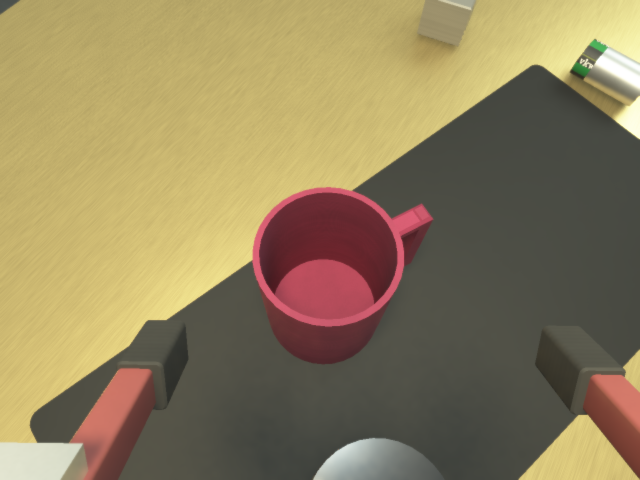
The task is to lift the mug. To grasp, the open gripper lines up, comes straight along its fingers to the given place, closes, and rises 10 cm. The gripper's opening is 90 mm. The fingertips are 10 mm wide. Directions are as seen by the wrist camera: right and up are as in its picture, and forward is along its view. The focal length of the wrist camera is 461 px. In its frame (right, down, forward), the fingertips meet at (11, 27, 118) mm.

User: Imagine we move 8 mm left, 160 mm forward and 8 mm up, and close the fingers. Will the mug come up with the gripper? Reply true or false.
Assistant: true

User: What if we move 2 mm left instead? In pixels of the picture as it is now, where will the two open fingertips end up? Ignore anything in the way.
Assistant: (181, 341) and (531, 346)

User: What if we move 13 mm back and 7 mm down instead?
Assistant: (171, 383) and (563, 388)

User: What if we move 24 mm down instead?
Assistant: (187, 436) and (537, 439)

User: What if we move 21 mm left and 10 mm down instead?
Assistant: (106, 380) and (457, 384)

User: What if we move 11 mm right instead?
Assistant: (231, 341) and (581, 346)

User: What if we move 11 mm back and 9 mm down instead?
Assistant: (173, 392) and (560, 396)

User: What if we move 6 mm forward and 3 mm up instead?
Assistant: (193, 323) and (527, 328)
